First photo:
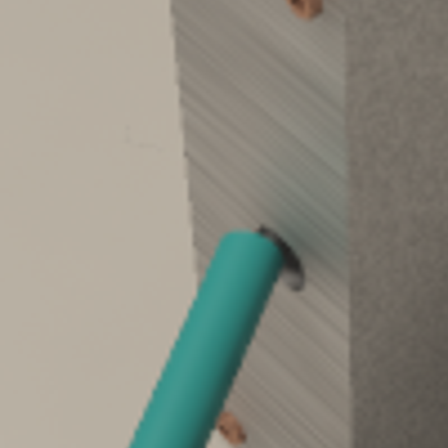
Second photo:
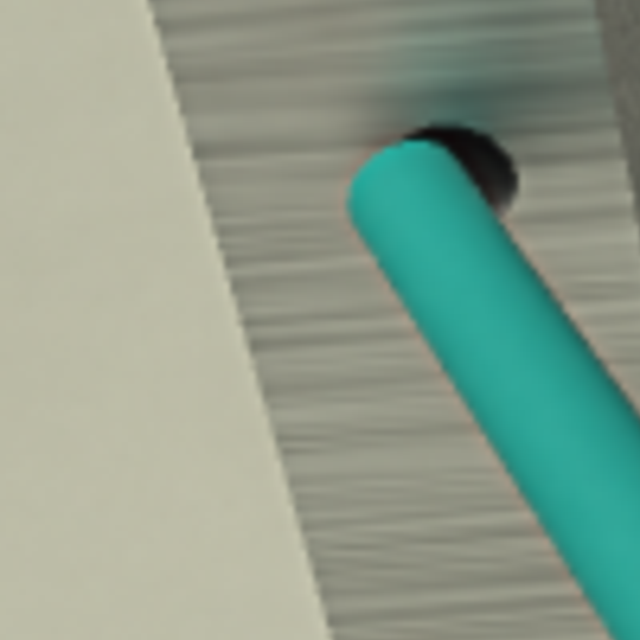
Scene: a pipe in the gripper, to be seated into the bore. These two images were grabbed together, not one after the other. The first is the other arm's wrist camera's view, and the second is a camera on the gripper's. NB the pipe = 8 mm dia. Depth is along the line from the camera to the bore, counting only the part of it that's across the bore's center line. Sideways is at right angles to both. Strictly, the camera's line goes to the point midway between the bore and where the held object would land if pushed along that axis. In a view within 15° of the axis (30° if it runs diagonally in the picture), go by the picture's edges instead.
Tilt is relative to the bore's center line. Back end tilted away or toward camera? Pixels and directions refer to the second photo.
toward

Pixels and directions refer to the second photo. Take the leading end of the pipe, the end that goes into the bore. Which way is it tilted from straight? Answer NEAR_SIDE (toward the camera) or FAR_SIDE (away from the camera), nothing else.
FAR_SIDE
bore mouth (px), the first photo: (280, 259)
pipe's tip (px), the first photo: (251, 253)
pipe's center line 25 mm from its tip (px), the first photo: (179, 419)
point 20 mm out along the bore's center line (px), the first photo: (149, 351)
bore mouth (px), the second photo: (453, 178)
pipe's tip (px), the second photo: (406, 194)
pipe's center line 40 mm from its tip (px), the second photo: (616, 506)
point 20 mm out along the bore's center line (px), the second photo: (382, 359)
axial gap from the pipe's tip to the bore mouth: 2.2 mm
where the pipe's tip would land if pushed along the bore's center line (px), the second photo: (413, 176)
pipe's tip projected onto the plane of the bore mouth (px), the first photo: (265, 243)
